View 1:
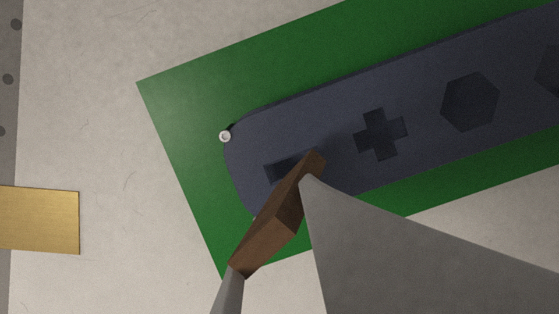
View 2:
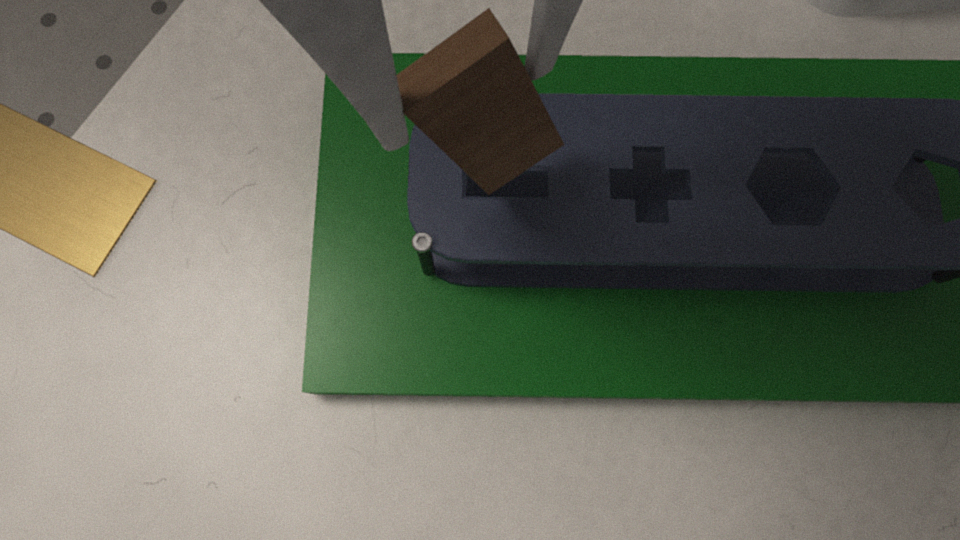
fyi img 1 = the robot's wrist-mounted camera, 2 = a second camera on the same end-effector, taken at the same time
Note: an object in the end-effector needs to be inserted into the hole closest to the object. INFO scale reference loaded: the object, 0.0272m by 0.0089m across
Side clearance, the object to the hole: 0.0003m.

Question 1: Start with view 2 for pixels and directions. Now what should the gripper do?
Tilt the object's rear end 18° right and 7° farther from the camera, pivoting on its tip. Turn it 29° clockwise, as seen from its rear end. Shift the object 2 mm left. Then slide it straight in.
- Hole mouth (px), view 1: x=294, y=166
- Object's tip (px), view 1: x=300, y=173
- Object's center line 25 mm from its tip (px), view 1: x=288, y=197
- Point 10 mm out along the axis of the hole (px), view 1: x=295, y=170
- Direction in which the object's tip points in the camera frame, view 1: [0.28, -0.35, 0.89]
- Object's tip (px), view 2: x=519, y=158
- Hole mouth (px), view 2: x=507, y=182
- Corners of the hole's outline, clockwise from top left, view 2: x=466, y=168, x=549, y=169, x=549, y=196, x=466, y=195
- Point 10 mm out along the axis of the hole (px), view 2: x=509, y=170
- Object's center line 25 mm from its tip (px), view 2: x=496, y=128
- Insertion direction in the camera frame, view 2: [0.00, 0.24, 0.97]
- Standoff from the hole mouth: 20 mm
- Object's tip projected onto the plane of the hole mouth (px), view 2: x=514, y=182
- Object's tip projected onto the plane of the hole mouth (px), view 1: x=298, y=164

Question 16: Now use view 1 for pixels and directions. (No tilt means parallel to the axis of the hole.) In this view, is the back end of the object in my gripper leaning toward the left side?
Yes
